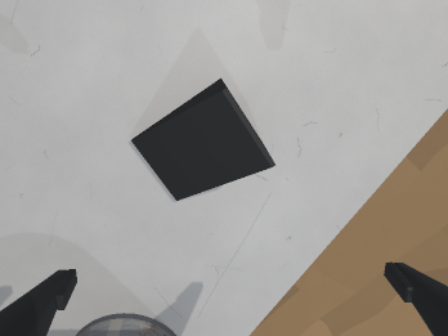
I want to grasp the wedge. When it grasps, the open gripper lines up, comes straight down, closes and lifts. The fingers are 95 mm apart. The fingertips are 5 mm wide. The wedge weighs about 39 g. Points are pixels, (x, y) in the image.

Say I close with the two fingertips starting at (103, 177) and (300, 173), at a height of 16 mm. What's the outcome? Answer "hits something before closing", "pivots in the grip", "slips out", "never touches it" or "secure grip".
slips out
